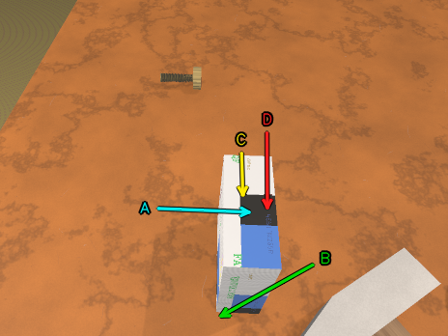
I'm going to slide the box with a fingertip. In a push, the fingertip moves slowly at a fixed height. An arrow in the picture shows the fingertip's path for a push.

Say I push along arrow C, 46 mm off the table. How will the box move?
It slides along with almost no turn.

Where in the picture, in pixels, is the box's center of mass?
(242, 238)

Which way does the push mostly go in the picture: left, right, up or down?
down

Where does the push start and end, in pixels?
From (241, 153) to (242, 194)
